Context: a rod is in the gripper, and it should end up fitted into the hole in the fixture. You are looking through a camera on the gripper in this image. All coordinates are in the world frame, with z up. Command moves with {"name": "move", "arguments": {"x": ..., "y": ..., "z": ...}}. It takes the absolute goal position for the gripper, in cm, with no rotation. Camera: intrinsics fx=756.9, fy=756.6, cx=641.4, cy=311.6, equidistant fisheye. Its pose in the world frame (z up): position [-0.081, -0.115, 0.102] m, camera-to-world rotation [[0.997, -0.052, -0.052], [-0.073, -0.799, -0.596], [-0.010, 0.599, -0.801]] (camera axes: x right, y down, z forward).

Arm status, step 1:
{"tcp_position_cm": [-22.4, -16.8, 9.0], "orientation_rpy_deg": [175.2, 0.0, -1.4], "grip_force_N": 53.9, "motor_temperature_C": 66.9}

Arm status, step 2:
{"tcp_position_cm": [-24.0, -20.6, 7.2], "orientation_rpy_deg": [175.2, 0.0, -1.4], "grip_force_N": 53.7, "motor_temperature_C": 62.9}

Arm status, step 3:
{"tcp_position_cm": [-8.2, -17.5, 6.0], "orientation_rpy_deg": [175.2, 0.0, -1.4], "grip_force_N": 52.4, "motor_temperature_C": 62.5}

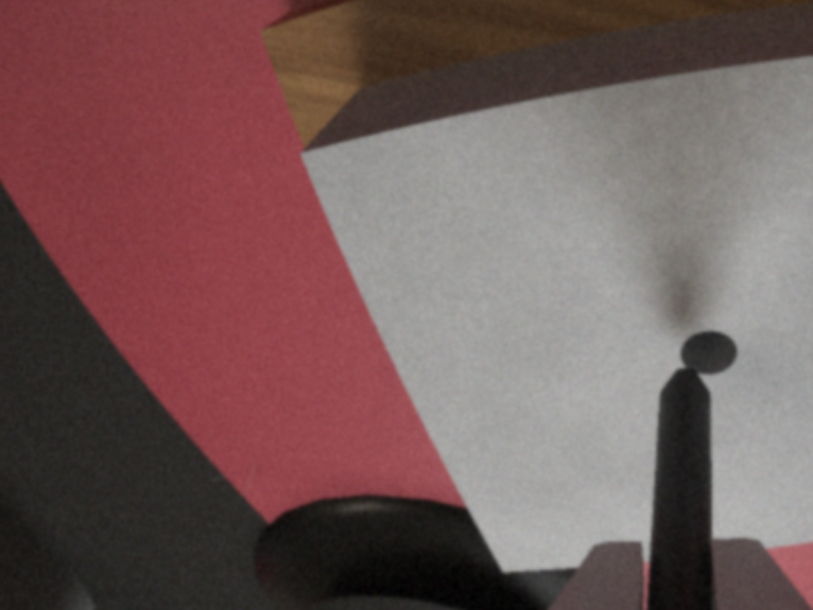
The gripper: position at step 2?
[-24.0, -20.6, 7.2]
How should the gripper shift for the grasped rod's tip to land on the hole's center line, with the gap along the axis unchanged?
{"name": "move", "arguments": {"x": -7.9, "y": -17.5, "z": 6.0}}
